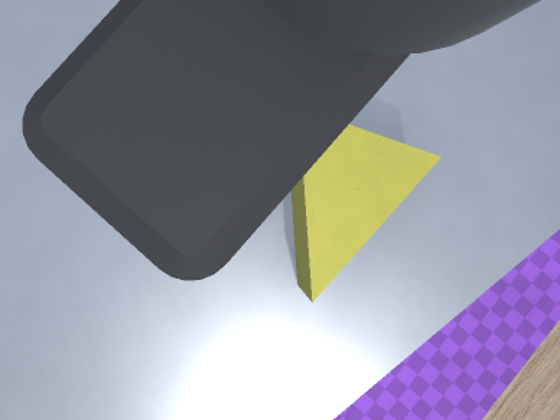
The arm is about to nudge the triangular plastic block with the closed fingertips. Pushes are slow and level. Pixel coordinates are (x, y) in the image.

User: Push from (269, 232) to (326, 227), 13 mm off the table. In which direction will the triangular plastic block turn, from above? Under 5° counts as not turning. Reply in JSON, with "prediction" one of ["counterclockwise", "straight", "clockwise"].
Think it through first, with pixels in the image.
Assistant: In the image, it goes mostly right.
The center of mass is at (340, 187).
The push's line passes below the center of mass.
Pushing right, below the center of mass, turns it counterclockwise.
Answer: {"prediction": "counterclockwise"}
